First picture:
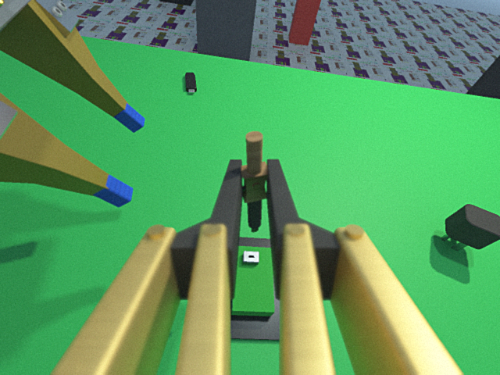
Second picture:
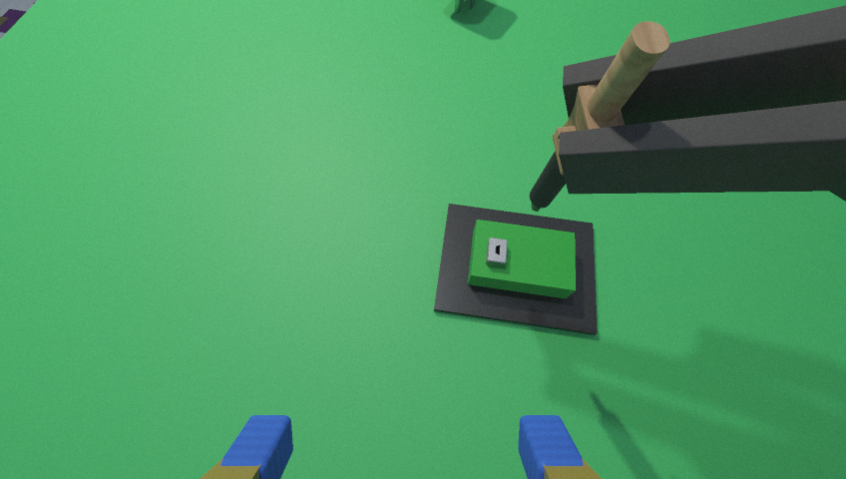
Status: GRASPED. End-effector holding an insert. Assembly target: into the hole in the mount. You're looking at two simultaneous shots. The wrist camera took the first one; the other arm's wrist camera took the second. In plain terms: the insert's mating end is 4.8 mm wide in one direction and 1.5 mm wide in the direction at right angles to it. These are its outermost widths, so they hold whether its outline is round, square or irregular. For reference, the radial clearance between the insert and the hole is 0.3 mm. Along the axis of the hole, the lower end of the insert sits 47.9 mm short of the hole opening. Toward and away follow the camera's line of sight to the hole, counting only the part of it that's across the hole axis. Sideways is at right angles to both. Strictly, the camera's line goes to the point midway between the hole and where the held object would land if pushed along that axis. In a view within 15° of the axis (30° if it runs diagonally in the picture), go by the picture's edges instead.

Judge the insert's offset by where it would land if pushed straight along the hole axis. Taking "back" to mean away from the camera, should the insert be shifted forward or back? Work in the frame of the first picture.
back
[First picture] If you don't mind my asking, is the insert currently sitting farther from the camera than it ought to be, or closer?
closer
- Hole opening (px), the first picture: (251, 256)
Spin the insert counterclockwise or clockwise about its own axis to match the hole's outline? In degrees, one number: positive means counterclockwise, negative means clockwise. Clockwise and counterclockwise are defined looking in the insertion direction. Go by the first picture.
-14.4
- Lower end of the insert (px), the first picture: (254, 231)
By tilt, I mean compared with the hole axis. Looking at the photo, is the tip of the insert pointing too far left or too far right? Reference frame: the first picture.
It's pointing too far right.
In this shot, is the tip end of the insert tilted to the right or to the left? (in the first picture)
It's tilted to the right.
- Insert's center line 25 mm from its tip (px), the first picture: (254, 210)
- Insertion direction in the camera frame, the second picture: [-0.01, 0.42, 0.91]
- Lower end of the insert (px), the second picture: (532, 208)
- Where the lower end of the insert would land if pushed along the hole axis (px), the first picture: (246, 260)
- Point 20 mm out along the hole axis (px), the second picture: (506, 231)
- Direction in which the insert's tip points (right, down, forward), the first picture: [0.02, 0.62, 0.79]
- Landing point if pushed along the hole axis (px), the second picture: (505, 258)
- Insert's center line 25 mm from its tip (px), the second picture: (554, 177)
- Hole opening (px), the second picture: (497, 249)
